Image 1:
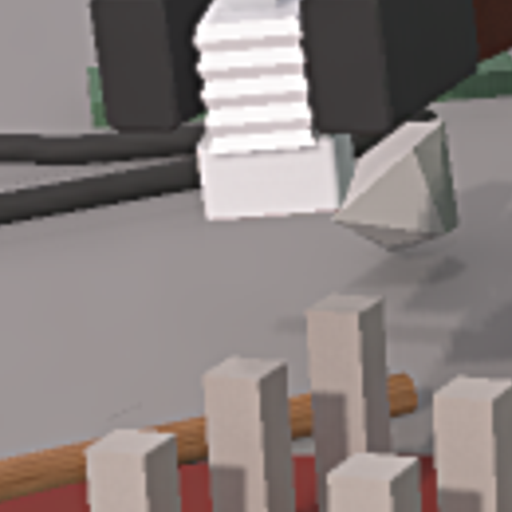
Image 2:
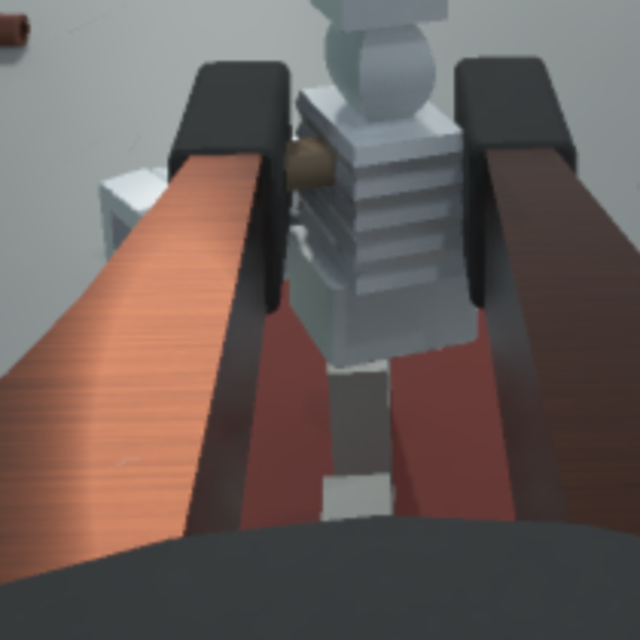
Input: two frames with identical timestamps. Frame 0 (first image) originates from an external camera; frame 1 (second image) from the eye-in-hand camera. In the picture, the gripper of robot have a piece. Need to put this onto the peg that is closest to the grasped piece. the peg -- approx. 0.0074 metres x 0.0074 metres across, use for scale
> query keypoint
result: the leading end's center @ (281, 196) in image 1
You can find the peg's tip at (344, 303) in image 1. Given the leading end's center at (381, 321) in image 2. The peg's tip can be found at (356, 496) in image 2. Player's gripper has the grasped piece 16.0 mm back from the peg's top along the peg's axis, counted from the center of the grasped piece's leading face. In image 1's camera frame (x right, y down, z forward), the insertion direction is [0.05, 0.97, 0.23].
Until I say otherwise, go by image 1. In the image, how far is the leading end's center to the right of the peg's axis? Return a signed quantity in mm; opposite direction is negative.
-7

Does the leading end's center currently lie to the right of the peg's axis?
No

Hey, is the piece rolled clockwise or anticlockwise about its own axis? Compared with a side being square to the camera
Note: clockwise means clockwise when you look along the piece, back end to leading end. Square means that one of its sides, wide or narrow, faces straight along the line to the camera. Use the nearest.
Clockwise
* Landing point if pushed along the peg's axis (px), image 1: (289, 321)
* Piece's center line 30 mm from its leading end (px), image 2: (378, 63)
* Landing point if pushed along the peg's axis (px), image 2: (387, 446)

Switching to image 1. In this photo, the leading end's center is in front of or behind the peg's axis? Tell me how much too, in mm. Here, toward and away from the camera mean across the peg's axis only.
In front, 6 mm
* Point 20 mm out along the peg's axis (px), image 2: (347, 333)

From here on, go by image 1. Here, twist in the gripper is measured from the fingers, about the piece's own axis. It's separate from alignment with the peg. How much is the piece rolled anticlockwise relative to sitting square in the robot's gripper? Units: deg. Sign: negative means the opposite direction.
19
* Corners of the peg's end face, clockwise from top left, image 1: (305, 309), (331, 293), (383, 297), (358, 314)
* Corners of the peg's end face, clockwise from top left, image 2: (323, 477), (390, 473), (391, 517), (321, 521)

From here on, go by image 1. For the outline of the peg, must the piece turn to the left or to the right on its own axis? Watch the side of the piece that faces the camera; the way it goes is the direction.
Left

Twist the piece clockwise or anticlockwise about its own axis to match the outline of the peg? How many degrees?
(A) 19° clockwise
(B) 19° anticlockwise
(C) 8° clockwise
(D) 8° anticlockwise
A
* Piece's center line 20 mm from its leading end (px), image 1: (262, 40)
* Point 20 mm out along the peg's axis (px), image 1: (335, 150)
